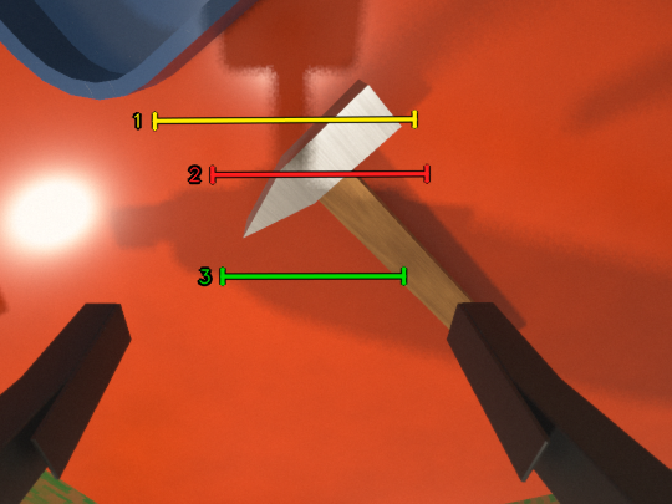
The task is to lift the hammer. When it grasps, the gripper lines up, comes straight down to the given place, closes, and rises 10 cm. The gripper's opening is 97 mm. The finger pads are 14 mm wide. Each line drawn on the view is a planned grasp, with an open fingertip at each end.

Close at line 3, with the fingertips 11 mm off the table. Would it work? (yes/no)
no
